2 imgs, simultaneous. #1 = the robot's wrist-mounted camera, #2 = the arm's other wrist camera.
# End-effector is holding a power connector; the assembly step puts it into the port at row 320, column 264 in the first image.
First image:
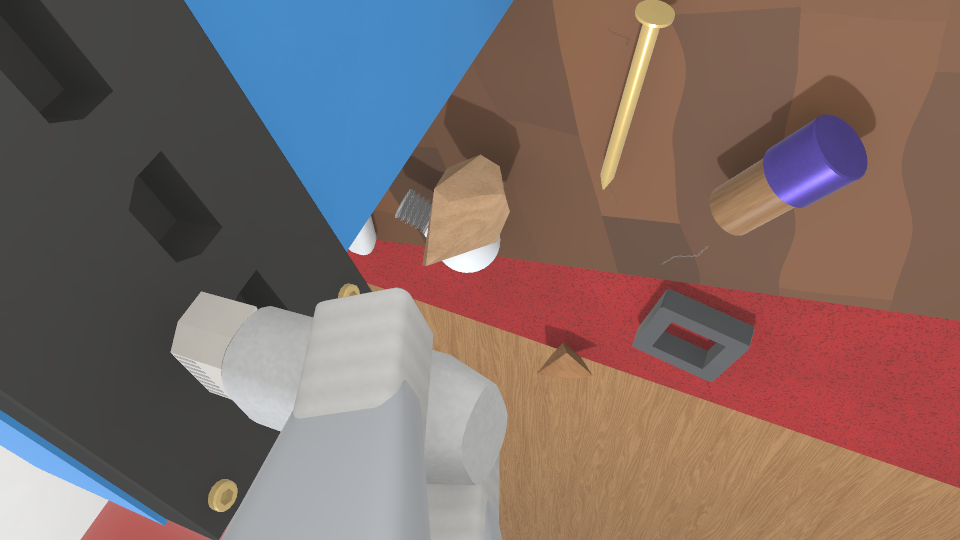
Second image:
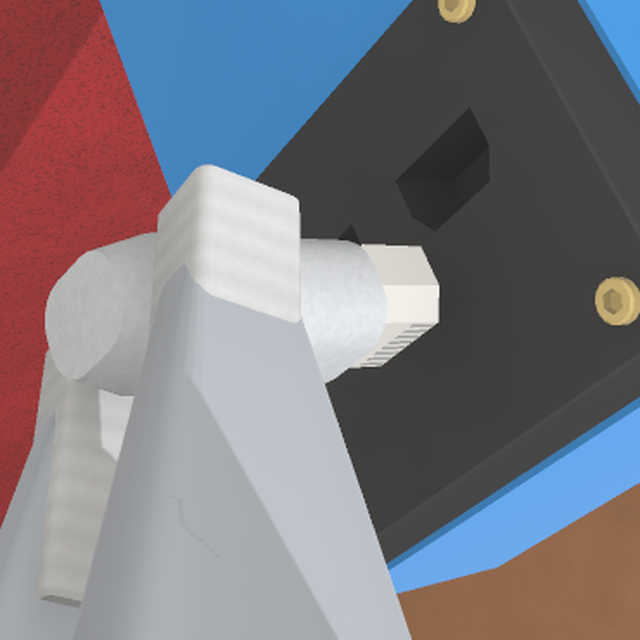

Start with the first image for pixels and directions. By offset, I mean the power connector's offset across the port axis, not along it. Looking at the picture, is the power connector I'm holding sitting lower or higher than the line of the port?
lower
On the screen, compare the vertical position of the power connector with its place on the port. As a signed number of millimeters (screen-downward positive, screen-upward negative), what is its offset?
+6 mm
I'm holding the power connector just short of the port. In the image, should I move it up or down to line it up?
up
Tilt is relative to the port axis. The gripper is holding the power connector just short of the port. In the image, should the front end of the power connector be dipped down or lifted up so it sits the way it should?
down
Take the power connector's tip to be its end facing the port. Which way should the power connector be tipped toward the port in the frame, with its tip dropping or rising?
dropping
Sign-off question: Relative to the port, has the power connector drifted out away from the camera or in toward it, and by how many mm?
In toward the camera, 14 mm
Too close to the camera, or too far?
Too close.
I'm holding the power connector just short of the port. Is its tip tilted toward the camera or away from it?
Toward the camera.
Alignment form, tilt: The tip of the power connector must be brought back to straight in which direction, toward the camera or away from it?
The tip must be brought back 4.8° away from the camera.
